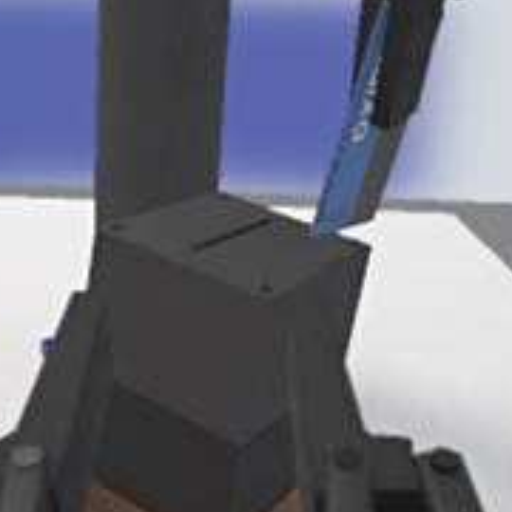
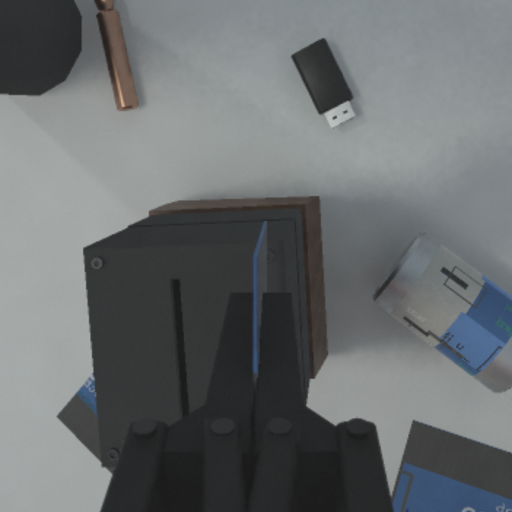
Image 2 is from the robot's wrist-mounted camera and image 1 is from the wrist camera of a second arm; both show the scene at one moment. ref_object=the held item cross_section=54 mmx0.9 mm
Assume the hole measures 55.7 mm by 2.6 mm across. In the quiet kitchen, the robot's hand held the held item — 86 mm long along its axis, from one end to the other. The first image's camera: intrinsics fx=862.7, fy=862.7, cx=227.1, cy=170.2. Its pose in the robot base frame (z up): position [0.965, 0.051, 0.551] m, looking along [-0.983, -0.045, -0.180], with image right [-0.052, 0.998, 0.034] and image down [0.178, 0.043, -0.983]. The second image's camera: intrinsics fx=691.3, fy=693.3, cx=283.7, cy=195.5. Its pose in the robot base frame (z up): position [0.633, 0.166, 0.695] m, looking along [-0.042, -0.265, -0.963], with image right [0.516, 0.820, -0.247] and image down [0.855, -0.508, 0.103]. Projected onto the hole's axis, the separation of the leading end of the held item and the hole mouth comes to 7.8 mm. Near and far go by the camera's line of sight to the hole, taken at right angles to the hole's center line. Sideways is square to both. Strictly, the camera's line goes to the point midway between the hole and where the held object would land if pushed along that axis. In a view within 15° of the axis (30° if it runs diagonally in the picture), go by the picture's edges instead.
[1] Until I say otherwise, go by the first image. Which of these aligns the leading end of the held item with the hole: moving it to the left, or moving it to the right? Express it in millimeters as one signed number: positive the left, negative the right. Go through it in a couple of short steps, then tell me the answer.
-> Tip at [342, 230], hole at [235, 233]
Gap along the axis ≈ 7.8 mm
Pushed straight in, it lands at [337, 249]
Its miss has a component of 104.0 px to the right
Scale that way ≈ 2.68 px/mm
Offset = 104.0 / 2.68 = 38.8 mm
Answer: 38.8
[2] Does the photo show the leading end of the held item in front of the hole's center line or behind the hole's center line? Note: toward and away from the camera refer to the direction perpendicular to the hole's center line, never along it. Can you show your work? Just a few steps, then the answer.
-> The first image: tip at [342, 230], hole at [235, 233]
The second image: tip at [265, 299], hole at [181, 356]
Let g be the gap along the axis, d the offset away from the first image's camera, and s the offset to the right in the first image
s ≈ 38.9 mm
In the first image it looks 8.4 mm out along the axis: 0.94 g + 0.33 d - 0.02 s = 8.4
In the second image it looks 12.3 mm across the axis (right is positive): -0.9 d + 0.45 s = 12.3
Solving: g = 7.7 mm, d = 5.8 mm
Answer: behind
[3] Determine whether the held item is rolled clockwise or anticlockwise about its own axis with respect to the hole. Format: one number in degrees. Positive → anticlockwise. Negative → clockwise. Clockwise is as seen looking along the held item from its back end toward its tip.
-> -3
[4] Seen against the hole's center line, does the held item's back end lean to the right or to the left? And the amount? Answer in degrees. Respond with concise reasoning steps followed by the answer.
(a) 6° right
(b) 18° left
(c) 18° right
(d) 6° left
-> Tip at [342, 230]
30 mm back along its center line: [366, 155]
If it were straight, that would be at [359, 153]
The difference has a component of 8.0 px to the right
At about 2.77 px/mm, that's 8.0 / 2.77 = 2.9 mm
Its back end leans asin(2.9 / 30) = 6° that way, so its tip points to the left
Answer: a
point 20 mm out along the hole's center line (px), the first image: [244, 182]
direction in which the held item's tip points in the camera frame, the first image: [-0.26, 0.93, 0.27]
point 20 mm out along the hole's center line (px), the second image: [166, 375]
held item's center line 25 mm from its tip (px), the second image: [263, 316]
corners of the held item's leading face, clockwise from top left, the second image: [264, 225], [267, 225], [267, 373], [264, 373]
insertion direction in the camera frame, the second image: [0.09, -0.10, 0.99]
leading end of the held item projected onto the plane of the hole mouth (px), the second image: [268, 294]
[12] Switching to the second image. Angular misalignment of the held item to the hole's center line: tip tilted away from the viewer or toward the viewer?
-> away
